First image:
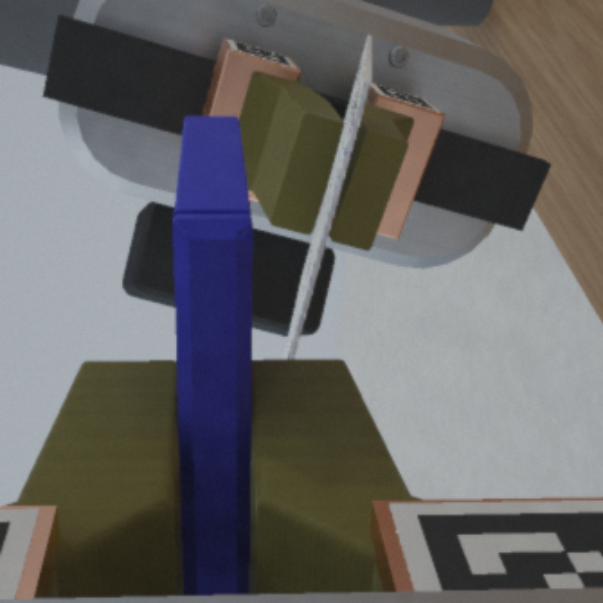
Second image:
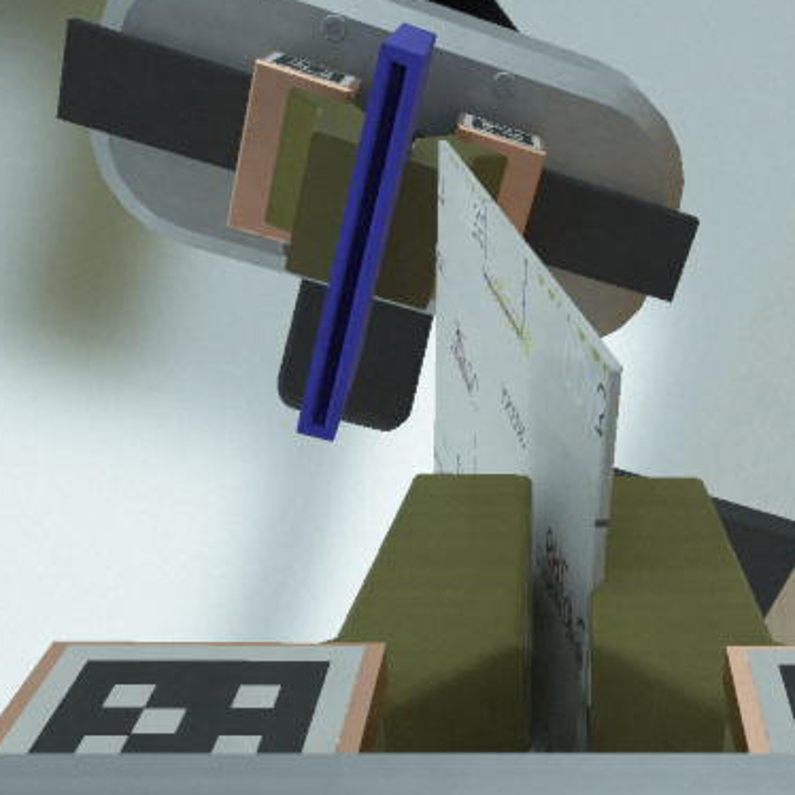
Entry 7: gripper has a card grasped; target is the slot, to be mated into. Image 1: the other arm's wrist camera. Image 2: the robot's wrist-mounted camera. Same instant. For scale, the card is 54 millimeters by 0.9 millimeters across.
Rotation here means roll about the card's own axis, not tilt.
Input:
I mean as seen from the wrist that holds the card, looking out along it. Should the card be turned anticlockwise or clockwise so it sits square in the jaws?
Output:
anticlockwise
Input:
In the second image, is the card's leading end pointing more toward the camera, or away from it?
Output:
away
